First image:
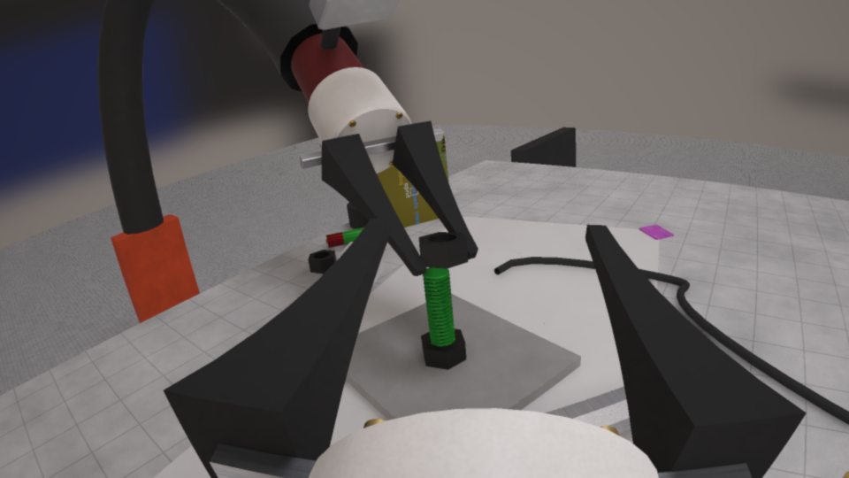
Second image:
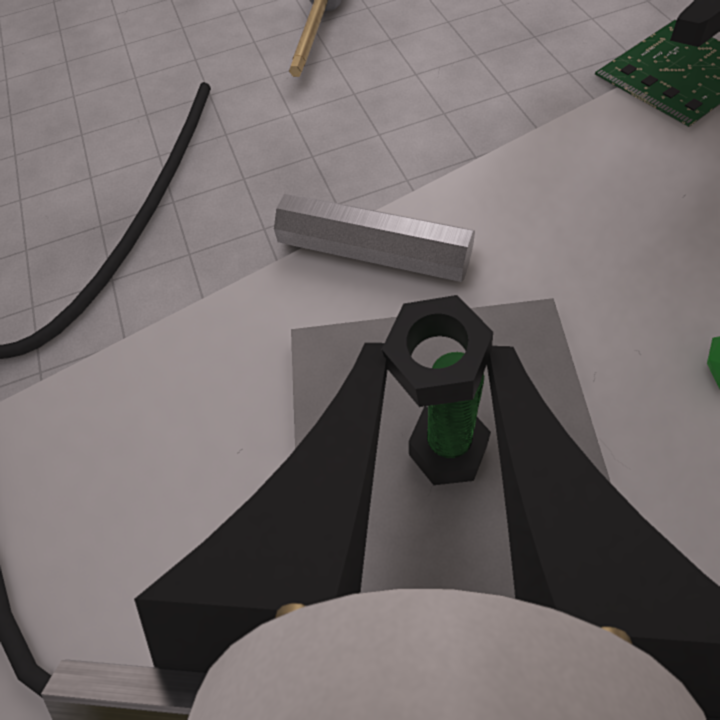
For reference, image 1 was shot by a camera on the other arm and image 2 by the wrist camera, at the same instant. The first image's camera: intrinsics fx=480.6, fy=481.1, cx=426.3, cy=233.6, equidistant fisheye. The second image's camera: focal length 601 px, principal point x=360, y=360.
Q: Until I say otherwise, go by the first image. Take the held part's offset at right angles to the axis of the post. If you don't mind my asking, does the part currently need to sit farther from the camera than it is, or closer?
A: closer

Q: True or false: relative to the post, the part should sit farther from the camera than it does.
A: False

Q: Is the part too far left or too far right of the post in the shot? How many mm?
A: Right, 5 mm

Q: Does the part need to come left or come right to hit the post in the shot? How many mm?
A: Left, 5 mm

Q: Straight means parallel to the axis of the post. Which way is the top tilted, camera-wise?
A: Away from the camera.

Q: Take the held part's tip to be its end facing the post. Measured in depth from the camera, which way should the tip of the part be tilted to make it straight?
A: Away from the camera
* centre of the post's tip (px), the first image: x=435, y=271
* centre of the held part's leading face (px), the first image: x=443, y=260
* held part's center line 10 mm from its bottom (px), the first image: x=442, y=244
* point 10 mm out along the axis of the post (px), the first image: x=434, y=255
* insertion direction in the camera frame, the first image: [0.10, 0.93, 0.36]
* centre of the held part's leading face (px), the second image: x=439, y=362
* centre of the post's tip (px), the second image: x=457, y=373
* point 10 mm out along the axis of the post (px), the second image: x=459, y=356
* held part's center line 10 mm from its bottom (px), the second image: x=437, y=346
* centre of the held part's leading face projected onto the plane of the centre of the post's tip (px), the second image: x=438, y=371
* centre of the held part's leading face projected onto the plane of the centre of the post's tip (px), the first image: x=444, y=269

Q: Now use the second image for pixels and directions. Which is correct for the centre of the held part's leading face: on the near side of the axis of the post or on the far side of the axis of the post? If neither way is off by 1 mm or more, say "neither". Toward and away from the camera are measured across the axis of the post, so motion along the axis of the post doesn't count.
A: neither

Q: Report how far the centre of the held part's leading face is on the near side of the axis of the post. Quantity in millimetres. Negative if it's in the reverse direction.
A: 0
